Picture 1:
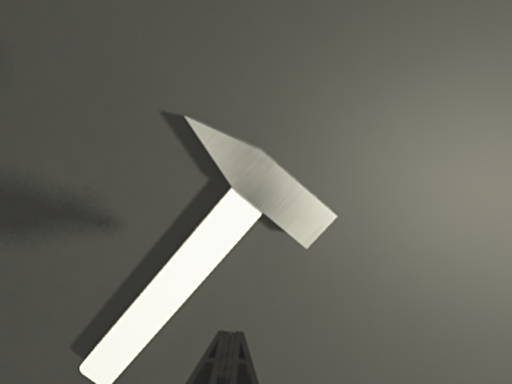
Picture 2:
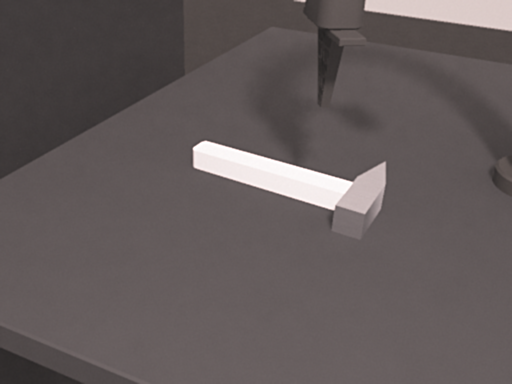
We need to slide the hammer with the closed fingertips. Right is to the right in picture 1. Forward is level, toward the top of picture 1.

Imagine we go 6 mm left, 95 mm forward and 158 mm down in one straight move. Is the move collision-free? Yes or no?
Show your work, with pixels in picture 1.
Path of the gripper's tip: (230, 340) to (239, 121)
Height above the table: 116 mm to -42 mm
After 100 mm, a finger hits the hammer at (238, 190).
Answer: No
